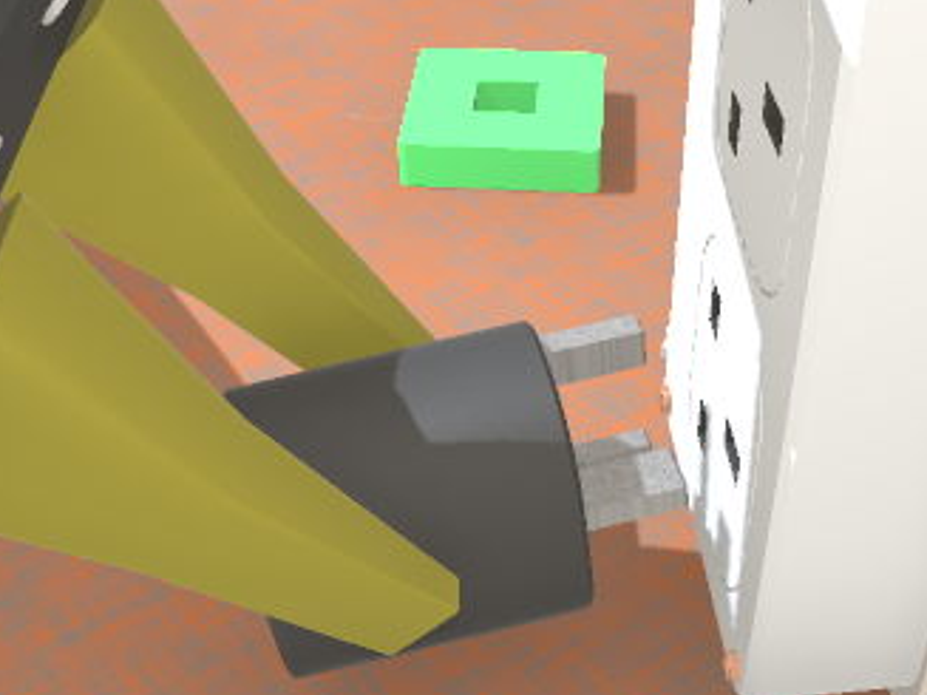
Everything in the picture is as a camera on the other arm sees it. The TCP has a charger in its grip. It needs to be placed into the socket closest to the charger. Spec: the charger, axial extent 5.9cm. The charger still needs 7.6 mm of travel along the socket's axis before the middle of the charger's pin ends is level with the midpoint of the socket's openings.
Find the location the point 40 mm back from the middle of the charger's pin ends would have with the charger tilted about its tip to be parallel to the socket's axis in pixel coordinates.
[379, 459]
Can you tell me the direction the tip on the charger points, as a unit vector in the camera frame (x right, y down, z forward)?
[0.97, -0.23, 0.12]
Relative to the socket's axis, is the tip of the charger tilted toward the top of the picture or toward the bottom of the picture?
up
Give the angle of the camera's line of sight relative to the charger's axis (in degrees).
79.9°
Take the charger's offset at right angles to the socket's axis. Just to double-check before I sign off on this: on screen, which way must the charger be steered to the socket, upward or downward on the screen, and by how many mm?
Upward, 3.1 mm
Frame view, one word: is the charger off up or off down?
down
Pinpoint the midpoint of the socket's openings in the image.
[721, 414]
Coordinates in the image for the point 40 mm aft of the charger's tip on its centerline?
[386, 506]
